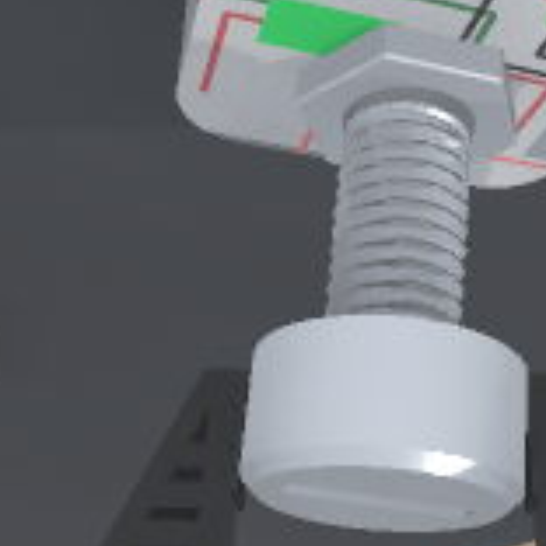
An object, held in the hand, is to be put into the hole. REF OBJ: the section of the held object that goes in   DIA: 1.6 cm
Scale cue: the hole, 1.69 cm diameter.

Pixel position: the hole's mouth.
(408, 125)
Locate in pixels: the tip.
(407, 135)
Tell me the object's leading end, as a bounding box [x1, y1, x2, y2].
[348, 101, 466, 167]
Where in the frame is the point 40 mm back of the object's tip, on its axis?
(384, 450)
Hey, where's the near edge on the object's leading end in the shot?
(407, 101)
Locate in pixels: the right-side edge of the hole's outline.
(475, 126)
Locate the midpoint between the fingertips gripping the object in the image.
(386, 382)
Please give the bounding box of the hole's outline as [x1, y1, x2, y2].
[342, 86, 476, 160]
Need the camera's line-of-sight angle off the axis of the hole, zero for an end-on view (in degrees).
57.3 degrees
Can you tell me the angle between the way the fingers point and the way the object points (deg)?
7.6 degrees
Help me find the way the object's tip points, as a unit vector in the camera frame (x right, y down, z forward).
[0.07, -0.92, 0.38]
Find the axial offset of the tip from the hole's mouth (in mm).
3.4 mm
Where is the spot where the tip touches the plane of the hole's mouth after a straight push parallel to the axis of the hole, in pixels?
(407, 111)
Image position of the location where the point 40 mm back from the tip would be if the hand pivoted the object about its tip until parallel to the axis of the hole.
(399, 452)
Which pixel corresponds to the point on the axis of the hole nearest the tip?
(408, 149)
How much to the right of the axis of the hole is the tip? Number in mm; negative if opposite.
-0.2
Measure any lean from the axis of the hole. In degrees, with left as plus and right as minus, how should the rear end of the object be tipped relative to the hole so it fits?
-2.5°
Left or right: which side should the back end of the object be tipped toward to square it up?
Right
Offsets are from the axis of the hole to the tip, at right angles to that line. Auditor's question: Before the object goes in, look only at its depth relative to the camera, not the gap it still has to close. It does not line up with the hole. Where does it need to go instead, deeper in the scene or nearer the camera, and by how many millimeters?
Deeper in the scene, 3.1 mm
